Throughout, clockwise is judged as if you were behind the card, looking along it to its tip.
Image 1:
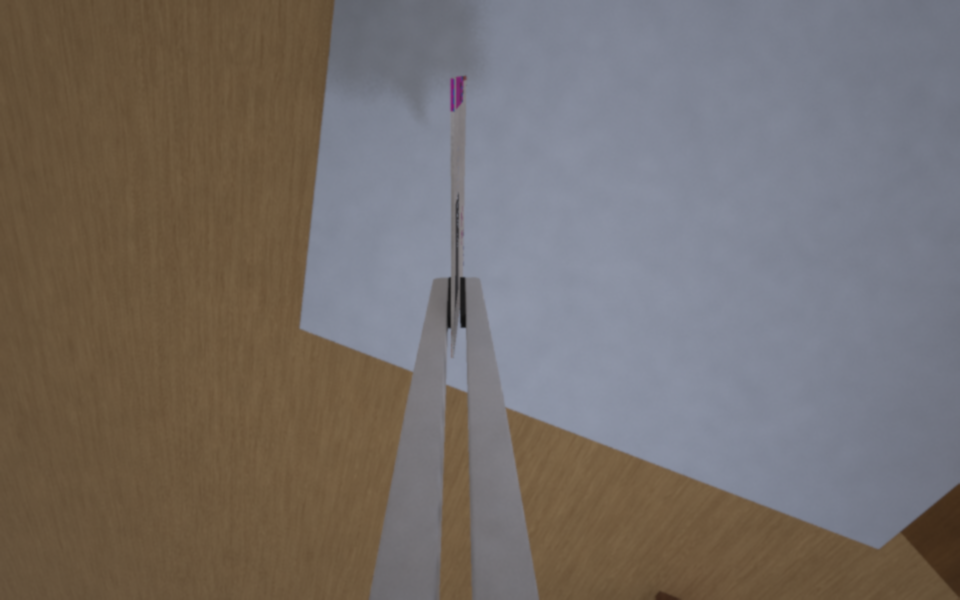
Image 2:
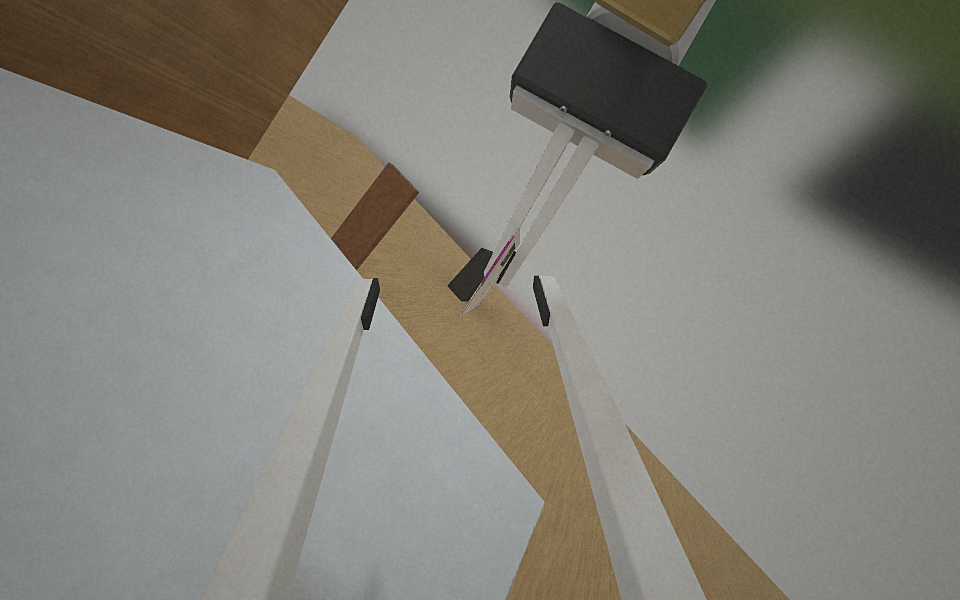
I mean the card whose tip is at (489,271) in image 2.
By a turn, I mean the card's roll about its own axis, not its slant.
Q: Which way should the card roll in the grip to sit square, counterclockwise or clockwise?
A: Clockwise
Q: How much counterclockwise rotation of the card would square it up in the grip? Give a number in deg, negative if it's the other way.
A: -3.9
